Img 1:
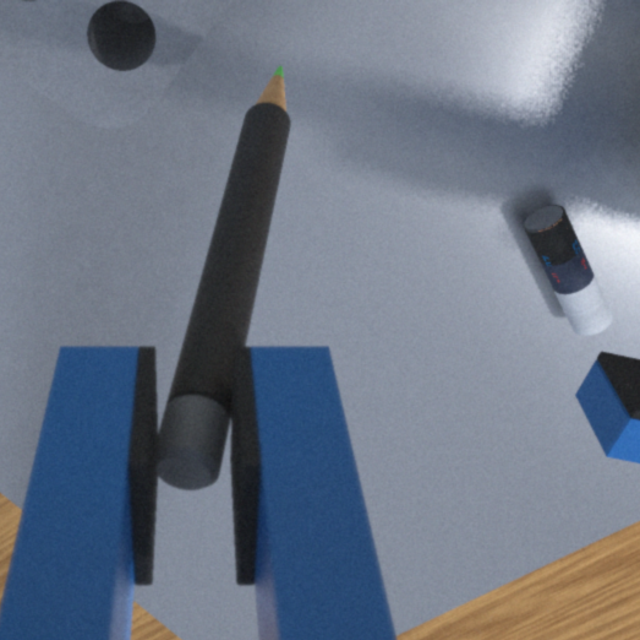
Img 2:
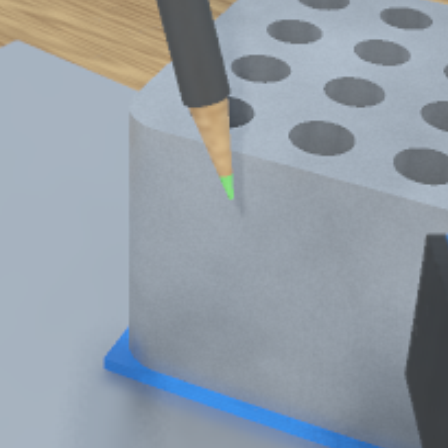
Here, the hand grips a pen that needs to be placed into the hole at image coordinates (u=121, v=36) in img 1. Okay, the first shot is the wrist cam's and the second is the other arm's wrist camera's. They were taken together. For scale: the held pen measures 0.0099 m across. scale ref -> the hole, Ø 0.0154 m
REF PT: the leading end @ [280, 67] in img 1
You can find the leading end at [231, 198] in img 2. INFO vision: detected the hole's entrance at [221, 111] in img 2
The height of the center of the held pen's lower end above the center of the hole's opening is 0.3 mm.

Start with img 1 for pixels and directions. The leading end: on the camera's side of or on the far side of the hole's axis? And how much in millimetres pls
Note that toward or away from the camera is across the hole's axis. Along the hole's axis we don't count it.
Far side, 7.9 mm
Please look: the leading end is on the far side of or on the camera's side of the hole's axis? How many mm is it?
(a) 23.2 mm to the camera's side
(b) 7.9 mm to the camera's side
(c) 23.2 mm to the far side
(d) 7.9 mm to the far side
d
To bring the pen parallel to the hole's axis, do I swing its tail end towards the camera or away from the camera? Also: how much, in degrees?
Towards, 13 degrees
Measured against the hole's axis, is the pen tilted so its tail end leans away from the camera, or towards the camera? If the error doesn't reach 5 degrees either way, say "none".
Away
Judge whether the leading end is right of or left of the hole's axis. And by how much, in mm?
Right, 35.7 mm
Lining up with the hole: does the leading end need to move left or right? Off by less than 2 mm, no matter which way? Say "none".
Left
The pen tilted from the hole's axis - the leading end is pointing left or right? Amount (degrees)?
Right, 11 degrees
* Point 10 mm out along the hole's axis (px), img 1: [118, 48]
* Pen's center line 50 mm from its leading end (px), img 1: [248, 201]
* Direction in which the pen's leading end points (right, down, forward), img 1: [0.19, -0.71, 0.68]
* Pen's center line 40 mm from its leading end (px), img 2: [186, 16]
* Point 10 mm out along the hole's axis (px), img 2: [224, 73]
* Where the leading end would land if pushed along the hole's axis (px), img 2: [231, 199]
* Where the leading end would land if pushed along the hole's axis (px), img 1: [280, 67]
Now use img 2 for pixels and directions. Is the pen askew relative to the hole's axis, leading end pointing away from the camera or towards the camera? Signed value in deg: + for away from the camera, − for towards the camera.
-7
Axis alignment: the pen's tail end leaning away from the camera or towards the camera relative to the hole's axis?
Away
